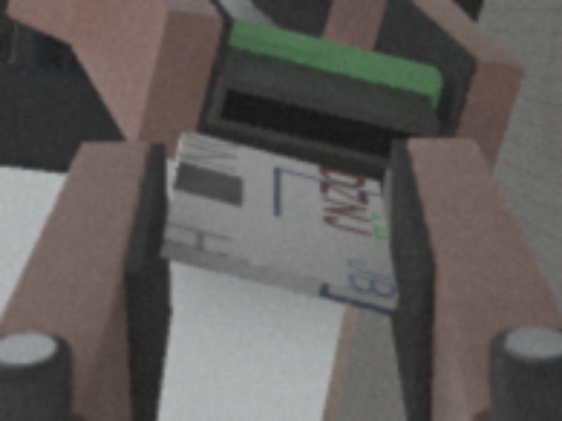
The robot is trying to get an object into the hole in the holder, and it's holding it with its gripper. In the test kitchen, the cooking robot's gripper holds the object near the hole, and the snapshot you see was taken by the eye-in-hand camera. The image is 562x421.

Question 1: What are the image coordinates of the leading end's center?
(279, 164)
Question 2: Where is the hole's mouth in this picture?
(324, 127)
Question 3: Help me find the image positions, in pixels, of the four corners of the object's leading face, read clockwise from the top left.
(183, 129), (378, 181), (373, 197), (178, 146)
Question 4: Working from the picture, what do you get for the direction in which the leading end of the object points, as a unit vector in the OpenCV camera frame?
[-0.01, -0.34, 0.94]
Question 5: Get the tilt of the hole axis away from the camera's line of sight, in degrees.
20
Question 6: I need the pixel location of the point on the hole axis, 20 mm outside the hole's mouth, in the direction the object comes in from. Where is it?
(329, 187)
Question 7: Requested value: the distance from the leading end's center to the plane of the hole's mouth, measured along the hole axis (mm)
12
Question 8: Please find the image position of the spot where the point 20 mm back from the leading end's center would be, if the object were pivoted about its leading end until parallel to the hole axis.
(279, 231)
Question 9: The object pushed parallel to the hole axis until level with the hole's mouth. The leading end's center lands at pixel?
(278, 130)
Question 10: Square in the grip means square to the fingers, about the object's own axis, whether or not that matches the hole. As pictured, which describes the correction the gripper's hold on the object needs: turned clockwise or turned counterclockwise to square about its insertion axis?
It needs to be turned counterclockwise.
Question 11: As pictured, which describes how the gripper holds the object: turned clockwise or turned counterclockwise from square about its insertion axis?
It's held turned clockwise from square.
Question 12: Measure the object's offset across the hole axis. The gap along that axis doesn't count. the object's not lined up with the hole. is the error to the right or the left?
to the left
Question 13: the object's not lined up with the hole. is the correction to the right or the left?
to the right
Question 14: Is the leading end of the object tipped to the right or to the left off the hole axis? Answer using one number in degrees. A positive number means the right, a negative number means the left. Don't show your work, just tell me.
0
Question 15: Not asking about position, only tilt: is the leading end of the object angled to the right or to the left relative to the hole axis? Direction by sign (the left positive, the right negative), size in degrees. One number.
0
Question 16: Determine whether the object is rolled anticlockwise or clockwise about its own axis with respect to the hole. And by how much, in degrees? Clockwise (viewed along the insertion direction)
1 deg clockwise
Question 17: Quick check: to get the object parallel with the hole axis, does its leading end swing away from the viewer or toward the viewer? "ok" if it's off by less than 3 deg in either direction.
ok
